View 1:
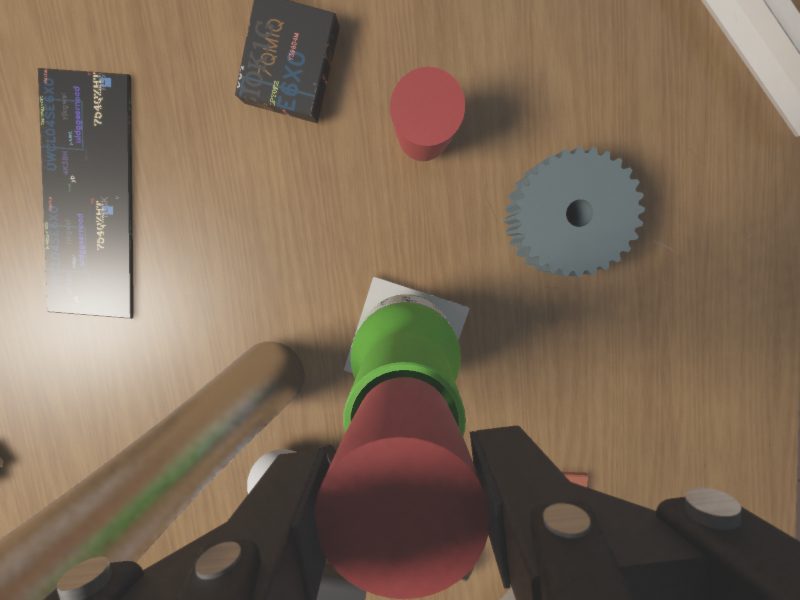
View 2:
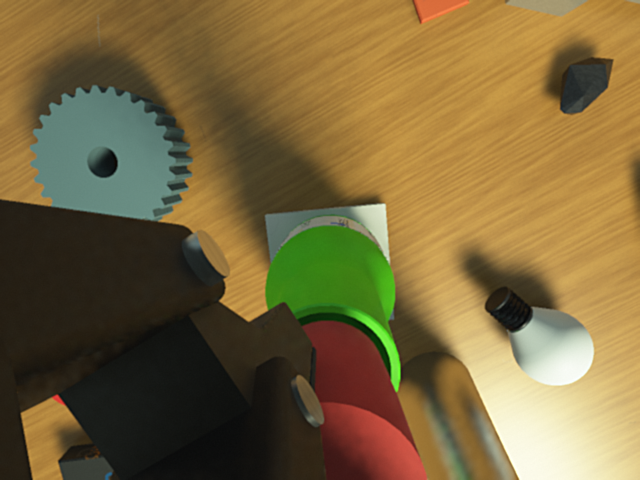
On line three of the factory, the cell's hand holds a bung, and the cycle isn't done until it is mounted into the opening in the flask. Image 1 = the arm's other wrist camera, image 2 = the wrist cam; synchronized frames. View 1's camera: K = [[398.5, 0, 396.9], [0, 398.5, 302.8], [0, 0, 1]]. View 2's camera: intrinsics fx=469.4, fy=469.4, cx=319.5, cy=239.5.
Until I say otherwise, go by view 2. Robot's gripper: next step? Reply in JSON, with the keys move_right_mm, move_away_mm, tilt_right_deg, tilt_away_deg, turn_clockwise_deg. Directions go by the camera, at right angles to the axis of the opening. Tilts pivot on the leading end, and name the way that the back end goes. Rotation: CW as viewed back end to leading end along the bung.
{"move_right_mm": 0.0, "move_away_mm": 0.0, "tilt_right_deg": 0, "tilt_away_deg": 0, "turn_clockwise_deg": 0}
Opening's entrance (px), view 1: [404, 422]
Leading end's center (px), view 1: [404, 422]
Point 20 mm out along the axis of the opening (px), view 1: [403, 469]
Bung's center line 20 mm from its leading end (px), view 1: [402, 470]
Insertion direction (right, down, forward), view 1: [0.02, -0.13, 0.99]
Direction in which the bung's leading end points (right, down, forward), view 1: [0.03, -0.13, 0.99]
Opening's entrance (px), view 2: [327, 373]
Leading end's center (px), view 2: [327, 373]
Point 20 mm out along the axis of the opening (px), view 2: [325, 432]
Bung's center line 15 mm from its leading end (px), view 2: [326, 415]
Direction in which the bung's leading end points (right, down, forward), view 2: [0.03, -0.18, 0.98]
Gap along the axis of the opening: 0.02 cm
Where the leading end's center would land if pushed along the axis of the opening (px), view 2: [327, 373]
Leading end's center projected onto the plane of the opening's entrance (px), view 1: [404, 422]
